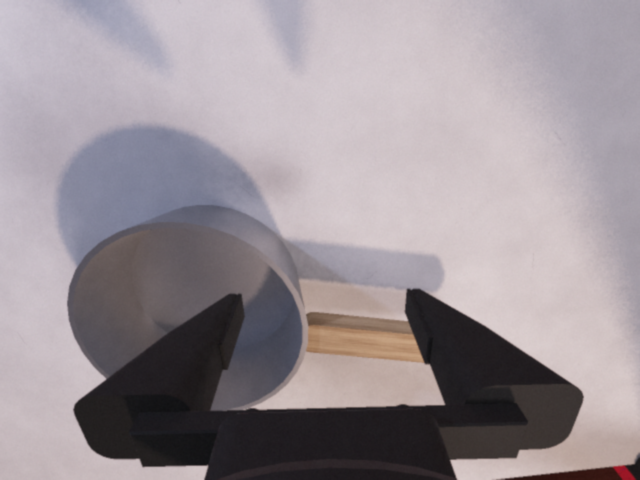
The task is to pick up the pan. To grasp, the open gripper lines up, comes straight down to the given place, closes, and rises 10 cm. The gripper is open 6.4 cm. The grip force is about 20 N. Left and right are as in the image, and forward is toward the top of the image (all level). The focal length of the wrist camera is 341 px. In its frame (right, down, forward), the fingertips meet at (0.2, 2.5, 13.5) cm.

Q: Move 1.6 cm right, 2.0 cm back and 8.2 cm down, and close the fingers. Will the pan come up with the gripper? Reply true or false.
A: false

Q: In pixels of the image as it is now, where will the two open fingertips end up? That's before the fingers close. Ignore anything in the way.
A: (296, 255) and (396, 252)

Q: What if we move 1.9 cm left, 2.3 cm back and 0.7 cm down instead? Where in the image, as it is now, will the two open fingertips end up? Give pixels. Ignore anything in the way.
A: (207, 338) and (352, 334)

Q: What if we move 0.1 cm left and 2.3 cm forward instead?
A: (235, 252) and (409, 247)

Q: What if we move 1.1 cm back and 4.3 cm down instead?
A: (261, 275) and (383, 271)

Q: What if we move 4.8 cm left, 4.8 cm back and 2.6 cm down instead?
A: (169, 352) and (292, 349)
